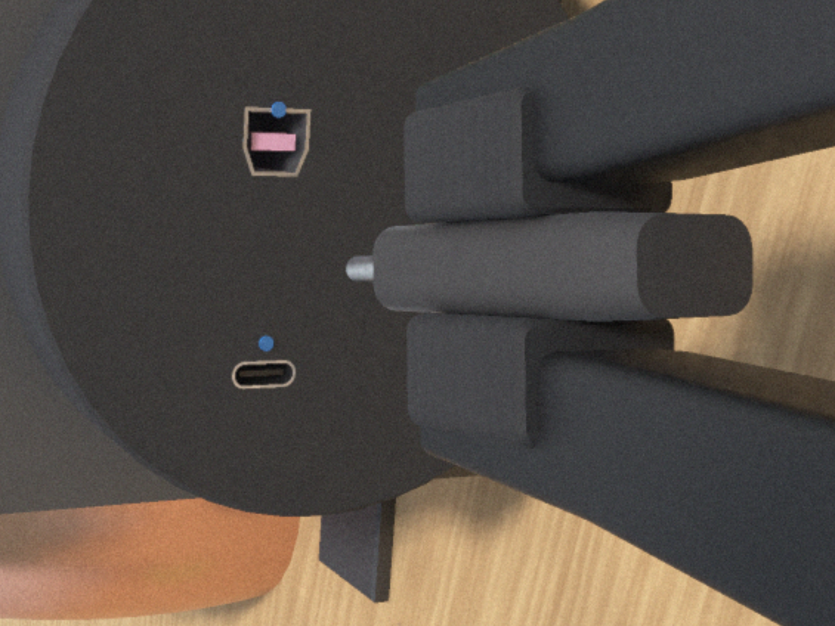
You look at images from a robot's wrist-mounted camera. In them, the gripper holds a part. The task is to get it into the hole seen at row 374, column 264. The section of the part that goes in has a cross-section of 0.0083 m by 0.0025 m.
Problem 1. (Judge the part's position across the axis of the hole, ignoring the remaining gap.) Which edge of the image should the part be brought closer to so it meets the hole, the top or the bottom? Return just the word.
bottom
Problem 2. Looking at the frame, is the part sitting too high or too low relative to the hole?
Too high
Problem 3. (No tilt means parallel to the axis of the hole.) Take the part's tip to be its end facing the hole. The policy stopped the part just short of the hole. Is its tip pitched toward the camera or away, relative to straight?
Its tip is pitched away from the camera.
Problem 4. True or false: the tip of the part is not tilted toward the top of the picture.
True
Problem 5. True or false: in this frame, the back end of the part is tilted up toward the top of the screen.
True
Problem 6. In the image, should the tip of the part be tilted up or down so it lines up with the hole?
up
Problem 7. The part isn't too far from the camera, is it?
No, it isn't.
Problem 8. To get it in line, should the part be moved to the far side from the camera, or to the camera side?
To the far side from the camera, 14.2 mm.
